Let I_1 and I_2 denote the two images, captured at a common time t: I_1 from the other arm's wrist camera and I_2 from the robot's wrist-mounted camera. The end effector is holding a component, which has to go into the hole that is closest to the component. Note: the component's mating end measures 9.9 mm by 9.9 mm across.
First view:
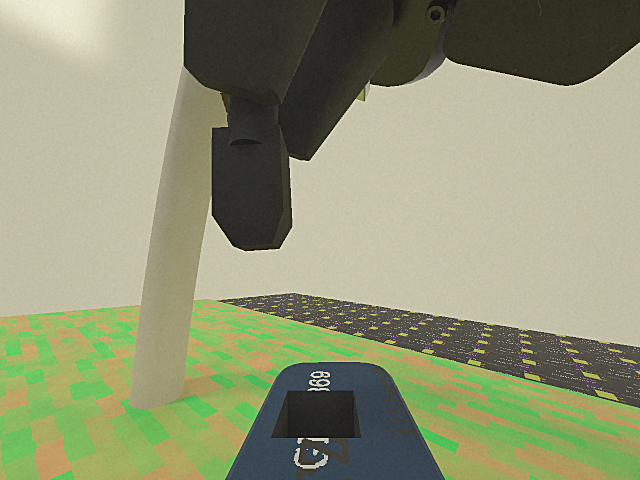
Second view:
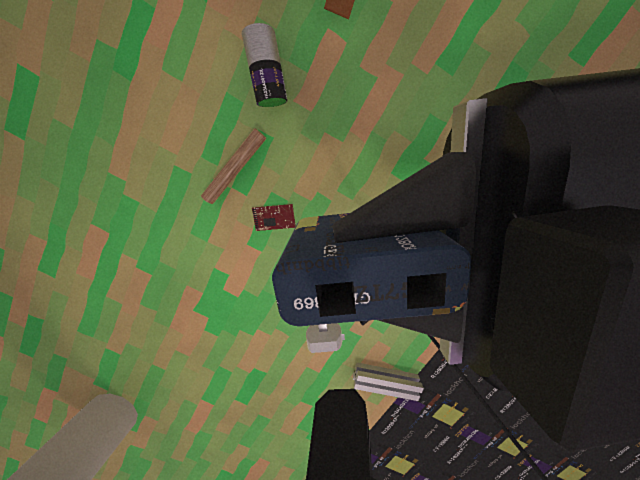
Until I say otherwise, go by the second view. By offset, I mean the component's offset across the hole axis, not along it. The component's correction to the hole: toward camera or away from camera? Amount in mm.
Toward camera, 9 mm.
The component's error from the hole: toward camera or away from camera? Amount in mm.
Away from camera, 9 mm.
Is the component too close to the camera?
No.
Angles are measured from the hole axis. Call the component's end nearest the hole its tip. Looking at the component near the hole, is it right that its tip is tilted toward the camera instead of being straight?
Yes
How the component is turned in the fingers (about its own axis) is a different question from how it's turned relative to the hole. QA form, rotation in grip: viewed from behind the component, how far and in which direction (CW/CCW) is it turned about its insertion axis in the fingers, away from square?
9° CCW
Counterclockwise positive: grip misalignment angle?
+9°
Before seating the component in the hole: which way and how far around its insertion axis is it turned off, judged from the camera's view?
counterclockwise 2°
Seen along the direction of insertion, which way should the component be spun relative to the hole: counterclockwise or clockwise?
It should be spun clockwise.
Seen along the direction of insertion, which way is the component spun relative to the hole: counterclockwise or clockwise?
It's spun counterclockwise.
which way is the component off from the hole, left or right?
right
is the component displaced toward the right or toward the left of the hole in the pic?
toward the right
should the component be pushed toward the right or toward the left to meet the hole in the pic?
toward the left
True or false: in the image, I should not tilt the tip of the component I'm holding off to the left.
False
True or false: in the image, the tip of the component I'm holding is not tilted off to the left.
True
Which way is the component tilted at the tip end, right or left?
Right
